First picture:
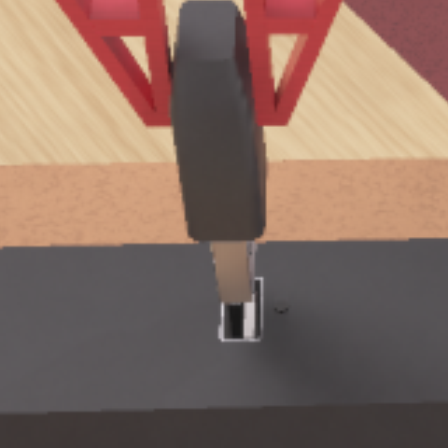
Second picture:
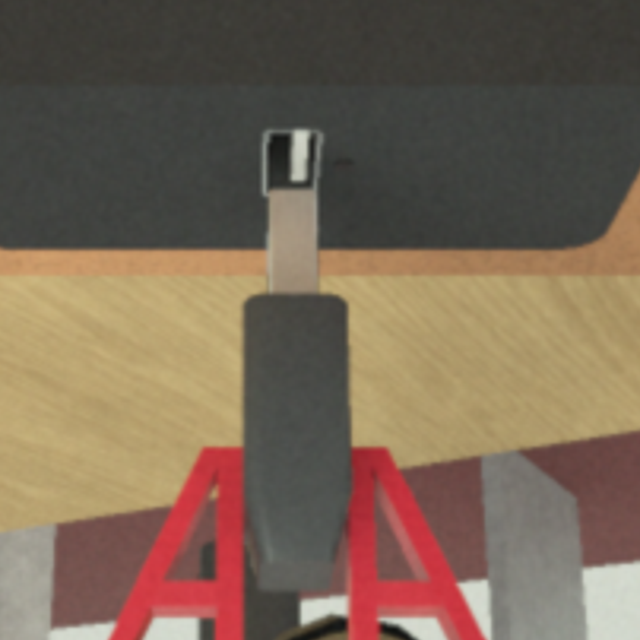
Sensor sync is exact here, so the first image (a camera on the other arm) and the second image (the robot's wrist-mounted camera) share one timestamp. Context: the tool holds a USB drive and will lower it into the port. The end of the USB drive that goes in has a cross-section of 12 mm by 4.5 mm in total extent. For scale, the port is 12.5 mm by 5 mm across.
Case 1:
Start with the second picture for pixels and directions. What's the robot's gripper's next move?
It's lined up and straight, so guide it straight in.
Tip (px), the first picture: [237, 274]
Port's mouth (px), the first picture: [242, 309]
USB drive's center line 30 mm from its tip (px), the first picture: [212, 75]
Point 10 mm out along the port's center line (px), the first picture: [234, 249]
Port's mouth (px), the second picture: [291, 164]
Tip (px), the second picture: [291, 217]
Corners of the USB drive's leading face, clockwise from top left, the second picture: [269, 187], [317, 187], [311, 244], [268, 244]
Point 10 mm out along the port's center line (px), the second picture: [291, 254]
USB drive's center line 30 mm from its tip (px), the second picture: [294, 510]
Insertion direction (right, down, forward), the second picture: [0.00, -0.94, 0.33]
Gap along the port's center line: 6 mm
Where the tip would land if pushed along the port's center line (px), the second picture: [291, 164]
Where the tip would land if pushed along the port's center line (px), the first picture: [242, 309]
